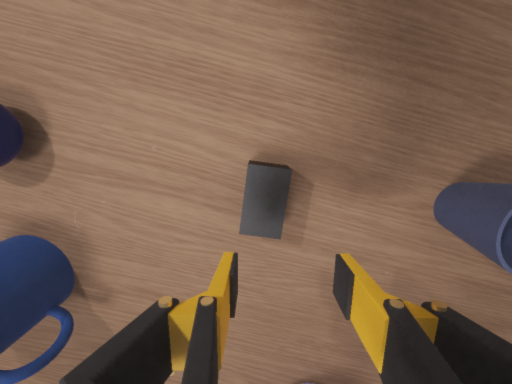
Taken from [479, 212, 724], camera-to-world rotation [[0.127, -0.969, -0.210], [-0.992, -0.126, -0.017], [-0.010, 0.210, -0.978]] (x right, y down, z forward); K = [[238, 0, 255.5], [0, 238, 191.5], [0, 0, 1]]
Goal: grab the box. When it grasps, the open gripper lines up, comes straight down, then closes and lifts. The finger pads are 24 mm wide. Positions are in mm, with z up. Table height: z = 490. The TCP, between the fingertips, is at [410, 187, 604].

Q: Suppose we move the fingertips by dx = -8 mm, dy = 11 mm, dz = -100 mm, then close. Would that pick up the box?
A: Yes

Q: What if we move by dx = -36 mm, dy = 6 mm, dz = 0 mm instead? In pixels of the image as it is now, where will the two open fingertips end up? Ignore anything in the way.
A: [221, 326] and [312, 327]

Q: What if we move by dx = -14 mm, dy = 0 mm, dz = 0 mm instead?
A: [234, 294] and [328, 295]
